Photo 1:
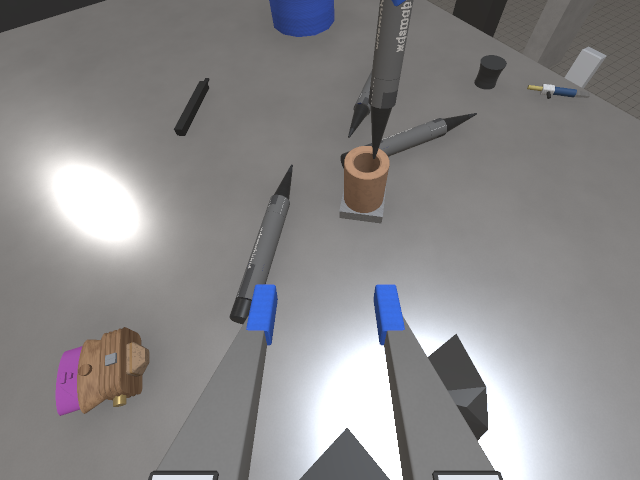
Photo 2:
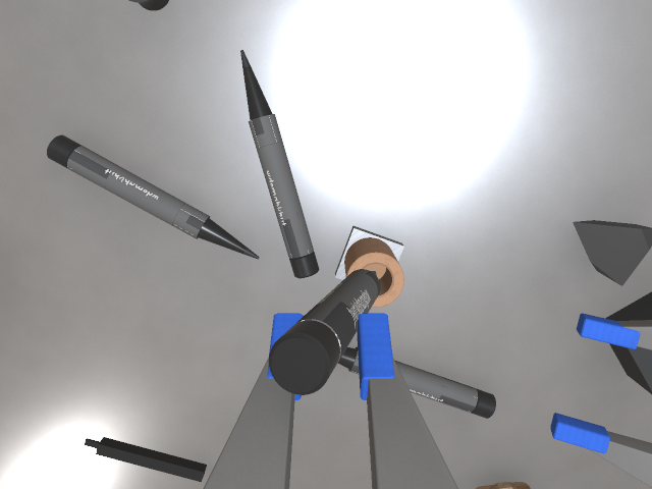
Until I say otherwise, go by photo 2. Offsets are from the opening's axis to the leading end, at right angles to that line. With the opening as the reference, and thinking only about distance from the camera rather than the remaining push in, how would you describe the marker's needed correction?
Further from the camera

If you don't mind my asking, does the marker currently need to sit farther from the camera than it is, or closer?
farther

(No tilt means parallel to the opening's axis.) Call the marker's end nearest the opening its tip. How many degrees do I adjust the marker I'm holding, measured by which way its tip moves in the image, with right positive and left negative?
-11°

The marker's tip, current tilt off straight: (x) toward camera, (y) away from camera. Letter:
y

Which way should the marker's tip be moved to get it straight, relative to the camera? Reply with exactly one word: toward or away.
toward

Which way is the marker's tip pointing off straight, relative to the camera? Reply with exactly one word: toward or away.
away
